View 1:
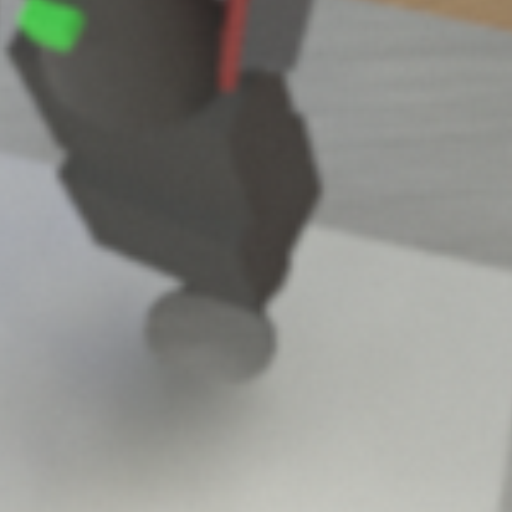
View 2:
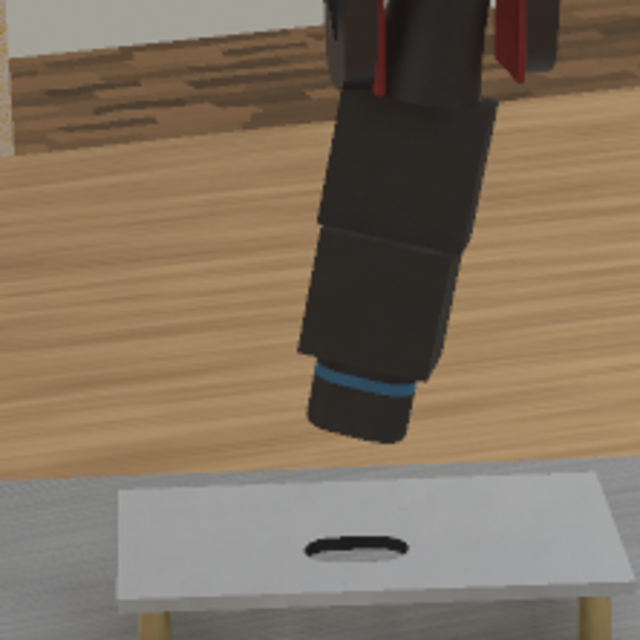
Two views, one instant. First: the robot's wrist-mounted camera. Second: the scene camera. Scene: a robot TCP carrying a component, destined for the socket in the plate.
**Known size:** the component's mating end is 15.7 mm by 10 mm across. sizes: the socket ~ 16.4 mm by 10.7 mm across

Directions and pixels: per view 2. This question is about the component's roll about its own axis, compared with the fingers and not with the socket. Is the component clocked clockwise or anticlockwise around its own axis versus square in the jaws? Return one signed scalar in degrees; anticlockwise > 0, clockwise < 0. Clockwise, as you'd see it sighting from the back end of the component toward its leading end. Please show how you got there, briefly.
Across its leading end, its midline runs from x=308, y=416 to x=402, y=438
Square in the fingers, that would run from x=309, y=423 to x=401, y=431
So it's rolled about 25° clockwise
=> -25

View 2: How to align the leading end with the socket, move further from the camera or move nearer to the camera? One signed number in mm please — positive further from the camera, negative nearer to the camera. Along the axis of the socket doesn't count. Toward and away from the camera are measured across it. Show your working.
View 2: leading end at x=355, y=427, socket at x=356, y=549
View 1: leading end at x=224, y=258, socket at x=210, y=334
Let g be the gap along the axis, d the offset away from view 2's camera, and s the offset to the right in view 2
s ≈ 0.4 mm
In view 2 it looks 18.6 mm out along the axis: 0.93 g + 0.38 d = 18.6
In view 1 it looks 8.7 mm out along the axis: 0.27 g - 0.96 d + 0.07 s = 8.7
Solving: g = 21.2 mm, d = -3.1 mm
=> 3.1

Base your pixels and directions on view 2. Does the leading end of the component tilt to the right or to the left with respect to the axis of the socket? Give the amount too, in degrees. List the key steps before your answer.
Leading end at x=355, y=427
50 mm back along its center line: x=416, y=118
If it were straight, that would be at x=346, y=114
The difference has a component of 69.7 px to the right
At about 6.74 px/mm, that's 69.7 / 6.74 = 10.3 mm
Its back end leans asin(10.3 / 50) = 12° that way, so its leading end points to the left
=> Left, 12 degrees

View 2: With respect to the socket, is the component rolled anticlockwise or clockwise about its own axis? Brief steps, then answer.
Across its leading end, its midline runs from x=308, y=416 to x=402, y=438
Matched to the socket, that would run from x=308, y=420 to x=402, y=435
So it's rolled about 14° clockwise
=> Clockwise
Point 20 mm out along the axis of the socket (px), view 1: x=220, y=287
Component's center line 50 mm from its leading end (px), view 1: x=146, y=65
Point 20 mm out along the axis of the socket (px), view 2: x=352, y=429
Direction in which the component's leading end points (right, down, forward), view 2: [-0.14, 0.94, 0.30]
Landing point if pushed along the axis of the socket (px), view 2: x=359, y=556
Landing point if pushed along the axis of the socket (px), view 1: x=213, y=311

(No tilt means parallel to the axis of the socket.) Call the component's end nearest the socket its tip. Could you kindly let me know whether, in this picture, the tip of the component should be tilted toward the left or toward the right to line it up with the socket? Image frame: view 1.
The tip should be tilted toward the left.
